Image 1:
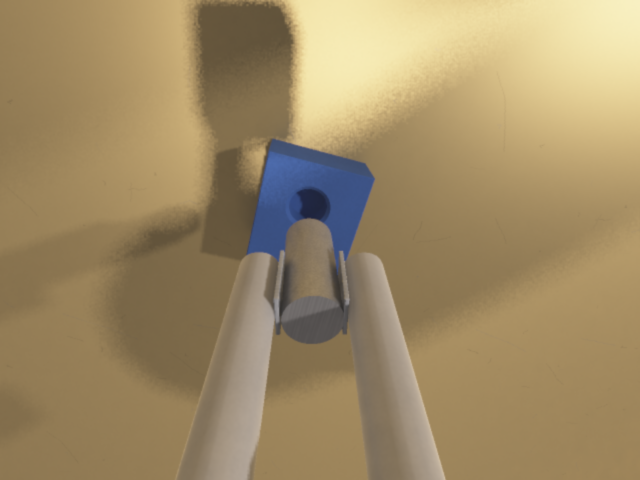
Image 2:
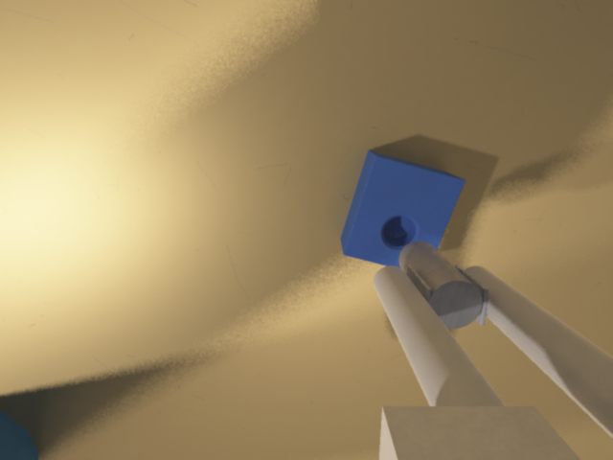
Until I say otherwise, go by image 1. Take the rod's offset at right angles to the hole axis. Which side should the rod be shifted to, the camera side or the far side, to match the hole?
The far side, 0.9 mm.

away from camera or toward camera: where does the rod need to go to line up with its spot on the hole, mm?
away from camera, 0.9 mm

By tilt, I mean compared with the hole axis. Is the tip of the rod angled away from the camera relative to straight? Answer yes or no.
no

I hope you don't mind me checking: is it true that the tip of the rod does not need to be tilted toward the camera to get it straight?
Yes

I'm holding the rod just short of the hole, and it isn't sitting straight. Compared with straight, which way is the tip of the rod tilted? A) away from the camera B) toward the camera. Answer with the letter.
B
